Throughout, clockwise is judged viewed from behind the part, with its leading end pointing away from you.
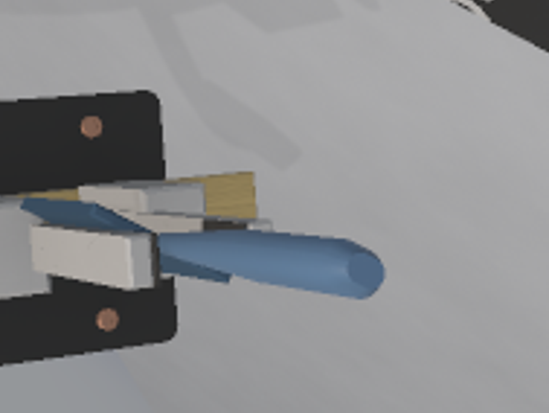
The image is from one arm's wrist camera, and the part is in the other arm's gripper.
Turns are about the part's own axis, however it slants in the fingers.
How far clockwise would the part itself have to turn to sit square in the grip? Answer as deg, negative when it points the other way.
30
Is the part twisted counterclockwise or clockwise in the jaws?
counterclockwise
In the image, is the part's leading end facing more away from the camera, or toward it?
toward
